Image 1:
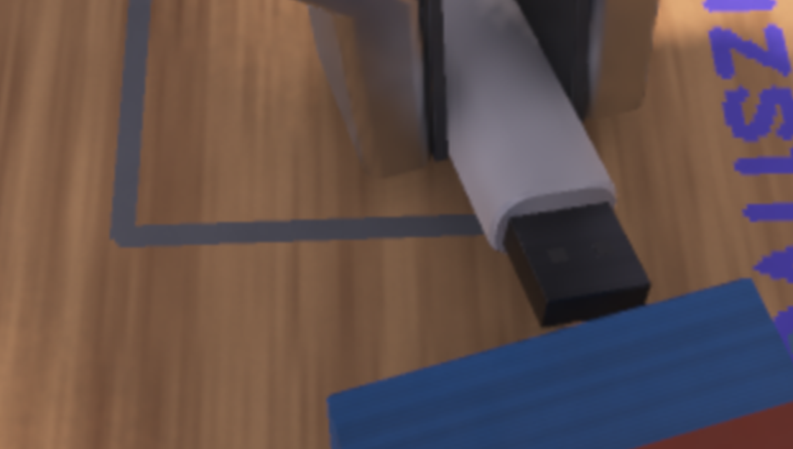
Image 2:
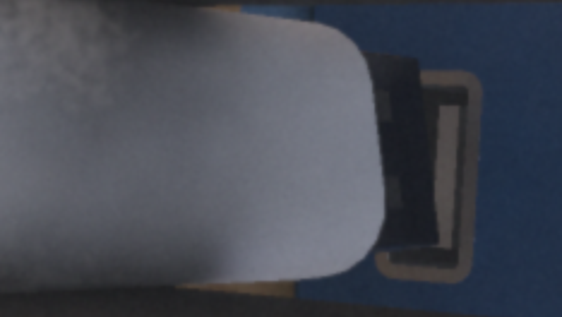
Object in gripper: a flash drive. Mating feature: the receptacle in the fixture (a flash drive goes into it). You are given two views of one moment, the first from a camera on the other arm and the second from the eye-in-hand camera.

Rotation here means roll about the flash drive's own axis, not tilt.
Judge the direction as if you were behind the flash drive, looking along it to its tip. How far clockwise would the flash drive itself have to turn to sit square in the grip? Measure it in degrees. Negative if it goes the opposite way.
10
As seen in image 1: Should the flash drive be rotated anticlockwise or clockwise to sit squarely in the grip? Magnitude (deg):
Anticlockwise, 10 degrees
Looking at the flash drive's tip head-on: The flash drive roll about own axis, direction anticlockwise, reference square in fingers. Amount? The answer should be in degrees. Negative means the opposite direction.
-10
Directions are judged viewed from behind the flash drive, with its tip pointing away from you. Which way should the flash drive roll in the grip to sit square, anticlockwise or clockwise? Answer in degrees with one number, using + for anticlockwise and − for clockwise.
-10
